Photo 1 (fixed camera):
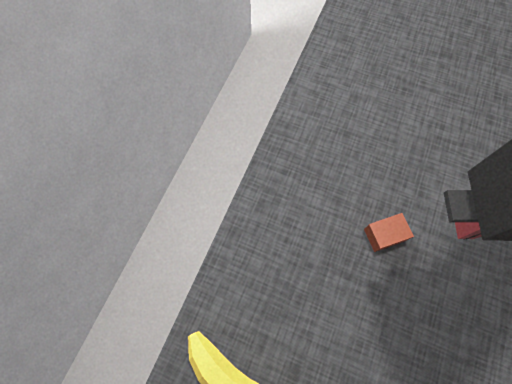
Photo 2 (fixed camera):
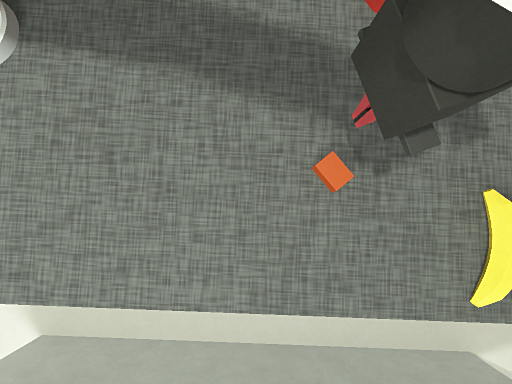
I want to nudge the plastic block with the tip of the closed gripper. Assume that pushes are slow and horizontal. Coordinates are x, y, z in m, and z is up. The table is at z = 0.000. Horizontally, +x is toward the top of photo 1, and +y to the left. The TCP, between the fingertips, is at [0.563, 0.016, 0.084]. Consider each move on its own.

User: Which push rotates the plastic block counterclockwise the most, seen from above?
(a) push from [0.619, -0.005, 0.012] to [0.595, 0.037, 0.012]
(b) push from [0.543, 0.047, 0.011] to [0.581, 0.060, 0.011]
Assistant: (a)

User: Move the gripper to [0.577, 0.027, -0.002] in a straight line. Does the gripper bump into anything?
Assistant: Yes

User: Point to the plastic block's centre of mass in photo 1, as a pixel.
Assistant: [388, 232]
